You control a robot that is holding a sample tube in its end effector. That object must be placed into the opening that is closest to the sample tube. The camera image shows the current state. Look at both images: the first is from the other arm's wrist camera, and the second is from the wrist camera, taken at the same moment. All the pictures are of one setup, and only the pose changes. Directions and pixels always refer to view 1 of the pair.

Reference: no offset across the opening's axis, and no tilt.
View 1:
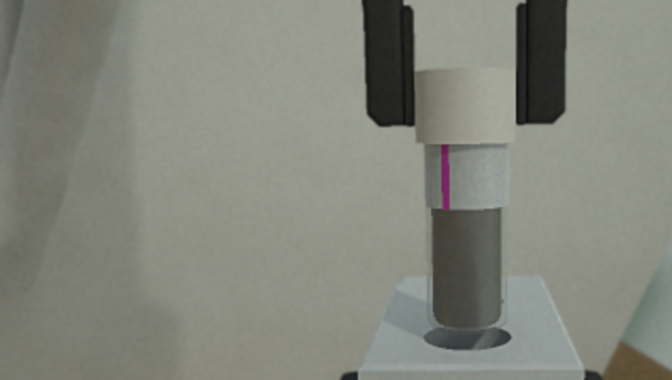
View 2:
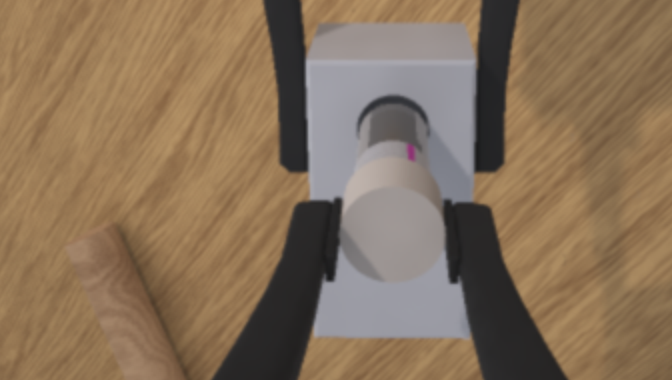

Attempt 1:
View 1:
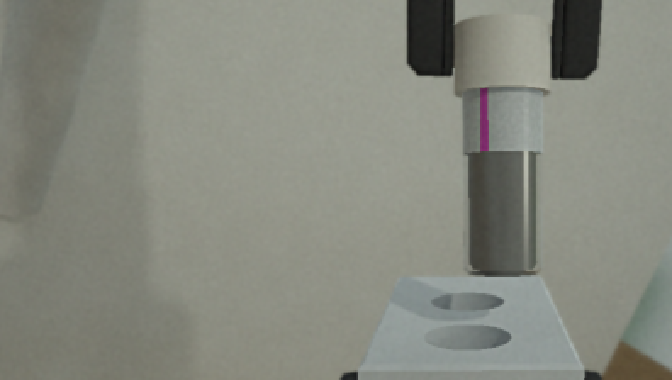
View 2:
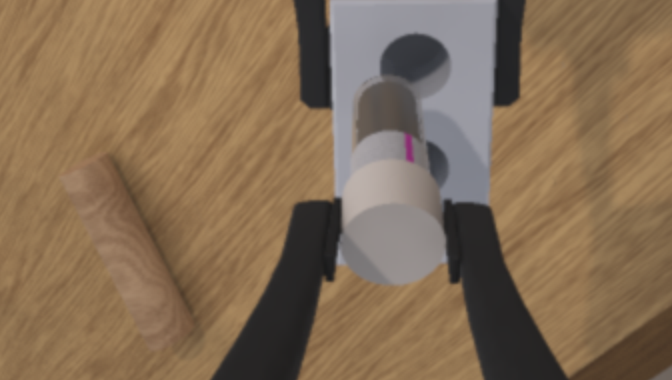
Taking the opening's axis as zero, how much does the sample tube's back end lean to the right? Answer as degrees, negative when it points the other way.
0.0
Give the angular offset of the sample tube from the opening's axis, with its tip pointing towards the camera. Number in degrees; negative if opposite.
7.1
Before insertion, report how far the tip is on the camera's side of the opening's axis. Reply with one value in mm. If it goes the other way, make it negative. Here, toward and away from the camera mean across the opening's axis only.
-3.3
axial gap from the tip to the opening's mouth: 10.6 mm

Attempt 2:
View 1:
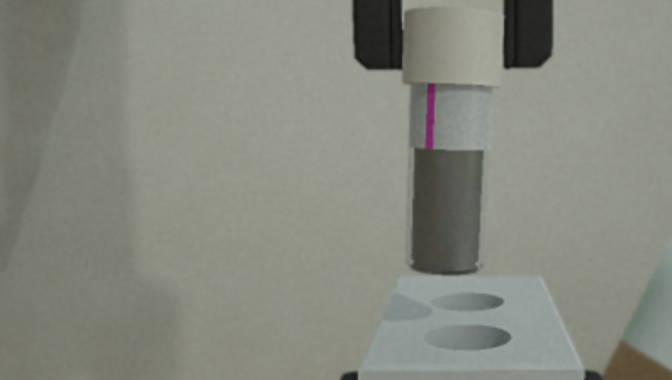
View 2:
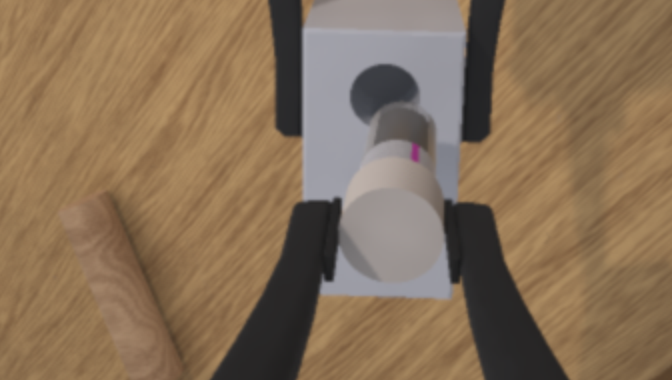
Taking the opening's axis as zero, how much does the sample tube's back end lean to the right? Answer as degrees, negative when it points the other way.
3.0
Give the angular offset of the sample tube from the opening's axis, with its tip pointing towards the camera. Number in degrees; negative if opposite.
-0.1
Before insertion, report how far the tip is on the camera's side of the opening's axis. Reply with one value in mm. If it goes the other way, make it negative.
-3.1
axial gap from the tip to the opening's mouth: 11.7 mm

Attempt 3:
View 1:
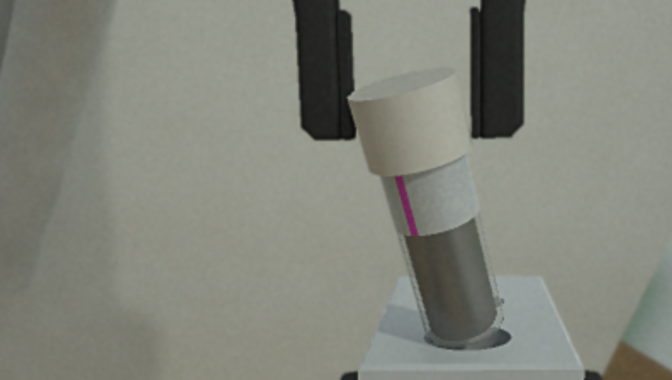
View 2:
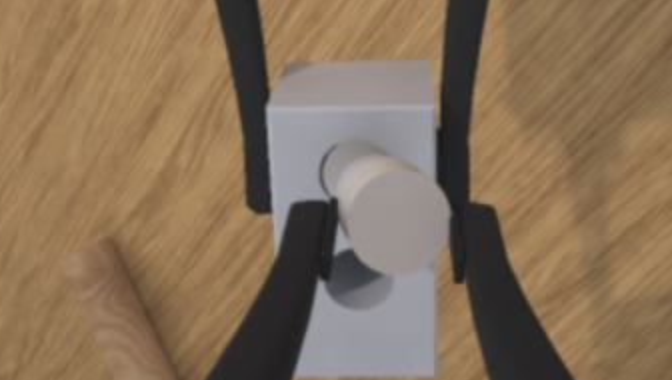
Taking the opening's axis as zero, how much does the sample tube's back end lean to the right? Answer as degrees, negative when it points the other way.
-12.3
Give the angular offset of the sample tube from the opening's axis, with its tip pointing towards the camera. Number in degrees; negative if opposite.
-13.6
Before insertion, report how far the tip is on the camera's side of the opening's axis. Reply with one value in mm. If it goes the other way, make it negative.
1.6
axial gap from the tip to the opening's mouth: 2.1 mm

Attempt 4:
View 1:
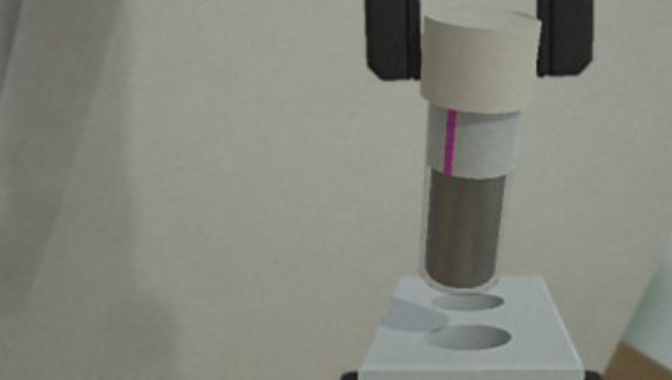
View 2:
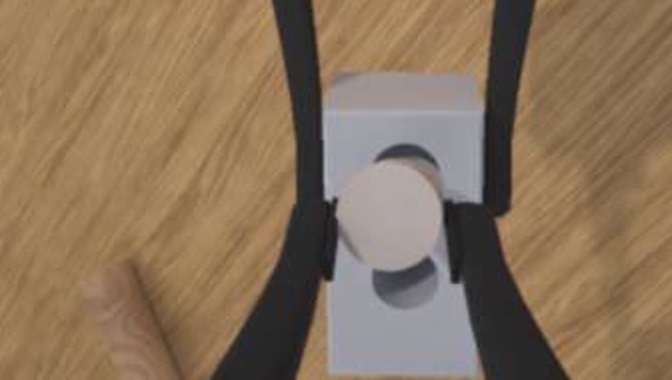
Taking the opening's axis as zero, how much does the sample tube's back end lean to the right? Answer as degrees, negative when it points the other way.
5.2
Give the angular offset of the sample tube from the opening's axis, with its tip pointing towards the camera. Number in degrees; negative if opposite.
-17.9
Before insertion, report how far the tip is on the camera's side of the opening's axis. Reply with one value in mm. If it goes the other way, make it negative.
1.5
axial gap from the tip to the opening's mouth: 11.1 mm
